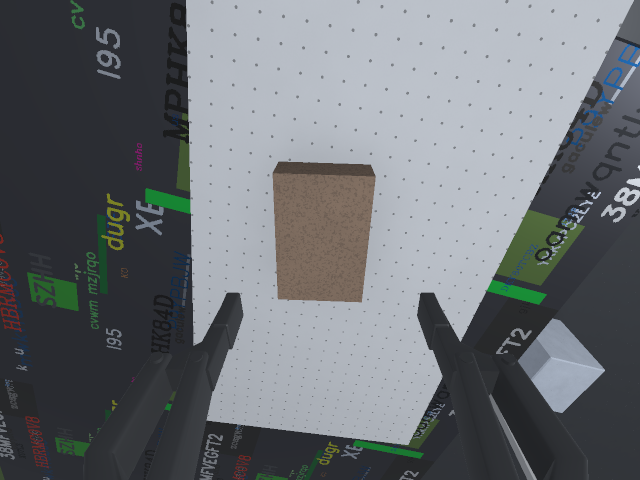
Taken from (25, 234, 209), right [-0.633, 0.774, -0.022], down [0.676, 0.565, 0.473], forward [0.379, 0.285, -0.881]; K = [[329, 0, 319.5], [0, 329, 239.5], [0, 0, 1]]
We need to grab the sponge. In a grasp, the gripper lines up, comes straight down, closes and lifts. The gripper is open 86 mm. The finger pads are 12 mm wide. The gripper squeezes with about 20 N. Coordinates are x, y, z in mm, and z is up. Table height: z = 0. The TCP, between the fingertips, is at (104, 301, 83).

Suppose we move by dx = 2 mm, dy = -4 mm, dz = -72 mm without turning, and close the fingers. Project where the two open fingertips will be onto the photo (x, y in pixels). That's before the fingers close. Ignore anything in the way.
(260, 234) and (386, 233)

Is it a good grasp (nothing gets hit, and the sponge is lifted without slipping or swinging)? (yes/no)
yes
